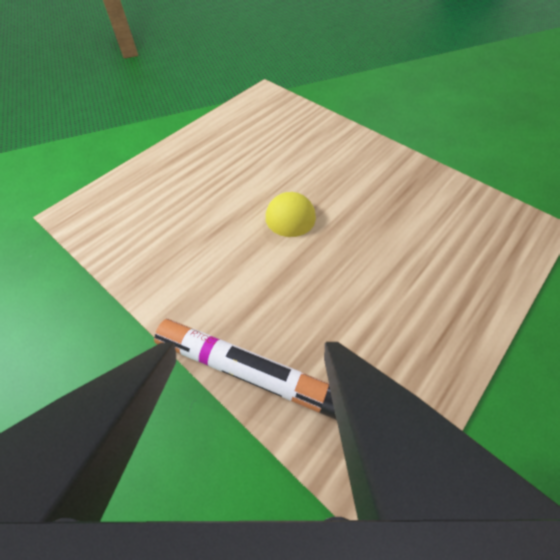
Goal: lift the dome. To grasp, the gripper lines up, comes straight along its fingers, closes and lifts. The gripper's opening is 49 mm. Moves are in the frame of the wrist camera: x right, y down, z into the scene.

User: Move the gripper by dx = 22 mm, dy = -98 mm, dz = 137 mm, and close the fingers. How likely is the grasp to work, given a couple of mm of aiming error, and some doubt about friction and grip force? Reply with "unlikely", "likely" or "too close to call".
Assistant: unlikely

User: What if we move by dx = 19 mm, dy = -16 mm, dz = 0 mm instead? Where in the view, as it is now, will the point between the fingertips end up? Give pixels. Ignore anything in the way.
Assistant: (307, 302)

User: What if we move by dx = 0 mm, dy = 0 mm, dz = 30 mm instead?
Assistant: (256, 336)

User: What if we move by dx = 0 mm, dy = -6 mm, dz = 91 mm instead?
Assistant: (263, 309)

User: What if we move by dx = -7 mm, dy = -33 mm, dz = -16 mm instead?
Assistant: (222, 245)

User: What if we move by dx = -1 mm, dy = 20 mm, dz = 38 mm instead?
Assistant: (254, 378)

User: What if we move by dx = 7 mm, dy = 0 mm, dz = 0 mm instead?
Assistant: (272, 351)

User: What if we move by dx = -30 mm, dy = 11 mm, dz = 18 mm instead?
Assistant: (175, 369)

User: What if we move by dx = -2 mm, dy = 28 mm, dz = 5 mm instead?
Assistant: (244, 429)
